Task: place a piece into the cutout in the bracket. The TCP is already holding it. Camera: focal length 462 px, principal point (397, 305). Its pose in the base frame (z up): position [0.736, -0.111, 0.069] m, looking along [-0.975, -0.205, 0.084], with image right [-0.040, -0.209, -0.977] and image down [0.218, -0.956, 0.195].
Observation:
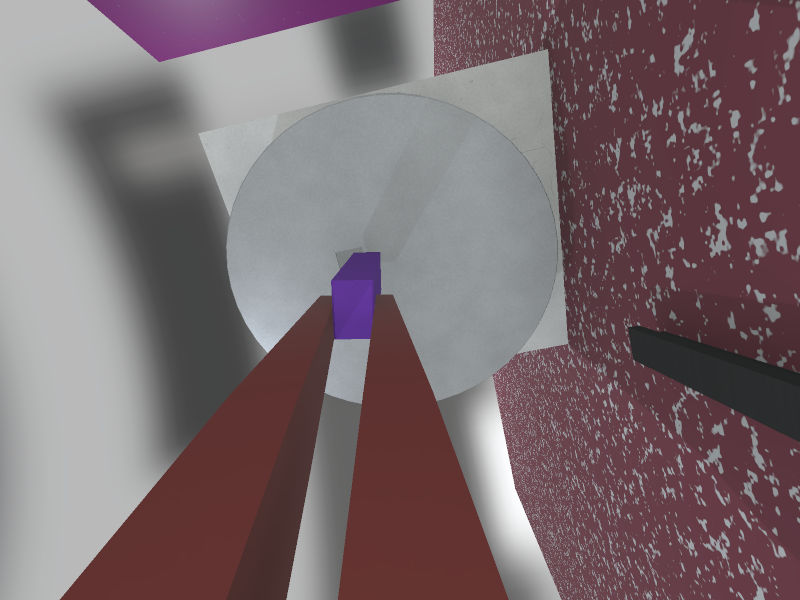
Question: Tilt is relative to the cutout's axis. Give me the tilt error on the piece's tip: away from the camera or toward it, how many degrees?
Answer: Away from the camera, 13°
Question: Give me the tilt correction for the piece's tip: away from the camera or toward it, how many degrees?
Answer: Toward the camera, 13°
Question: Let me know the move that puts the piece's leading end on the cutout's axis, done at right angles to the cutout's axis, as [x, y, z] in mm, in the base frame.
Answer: [0.1, 0.6, 7.0]
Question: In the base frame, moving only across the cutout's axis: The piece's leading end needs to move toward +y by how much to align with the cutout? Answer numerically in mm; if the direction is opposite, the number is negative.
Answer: 1
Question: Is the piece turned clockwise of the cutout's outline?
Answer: Yes.
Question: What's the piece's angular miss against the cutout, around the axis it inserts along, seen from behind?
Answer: 11 degrees clockwise
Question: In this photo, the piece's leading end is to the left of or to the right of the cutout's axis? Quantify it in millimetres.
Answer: right, 7 mm
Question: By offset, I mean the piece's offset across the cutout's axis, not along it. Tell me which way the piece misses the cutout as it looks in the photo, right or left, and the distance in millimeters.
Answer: Right, 7 millimeters
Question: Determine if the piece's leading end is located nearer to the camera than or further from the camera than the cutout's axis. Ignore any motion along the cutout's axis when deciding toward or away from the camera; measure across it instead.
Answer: nearer
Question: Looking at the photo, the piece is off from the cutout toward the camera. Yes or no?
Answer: Yes
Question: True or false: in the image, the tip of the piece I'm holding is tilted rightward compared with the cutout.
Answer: True
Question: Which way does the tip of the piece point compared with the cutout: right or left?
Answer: Right
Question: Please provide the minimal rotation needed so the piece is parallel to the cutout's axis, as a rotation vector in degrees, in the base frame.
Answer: [-1, -3, -13]
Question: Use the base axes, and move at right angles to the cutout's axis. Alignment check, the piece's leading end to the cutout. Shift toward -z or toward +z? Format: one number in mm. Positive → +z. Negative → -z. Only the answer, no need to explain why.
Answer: 7
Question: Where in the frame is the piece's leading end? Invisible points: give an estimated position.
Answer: (367, 270)
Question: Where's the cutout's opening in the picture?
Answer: (353, 267)
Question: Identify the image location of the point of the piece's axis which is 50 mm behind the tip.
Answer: (360, 291)
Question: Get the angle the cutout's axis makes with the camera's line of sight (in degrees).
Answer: 21°
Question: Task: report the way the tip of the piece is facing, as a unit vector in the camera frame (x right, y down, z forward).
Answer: [-0.01, -0.21, 0.98]
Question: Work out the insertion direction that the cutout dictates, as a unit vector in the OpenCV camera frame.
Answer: [-0.01, -0.43, 0.90]
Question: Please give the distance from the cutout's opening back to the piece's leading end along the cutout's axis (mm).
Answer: 7 mm
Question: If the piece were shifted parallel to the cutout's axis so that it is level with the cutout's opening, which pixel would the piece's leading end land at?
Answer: (368, 265)
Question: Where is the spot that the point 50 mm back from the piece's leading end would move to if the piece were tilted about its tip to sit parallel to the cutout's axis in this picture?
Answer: (360, 323)
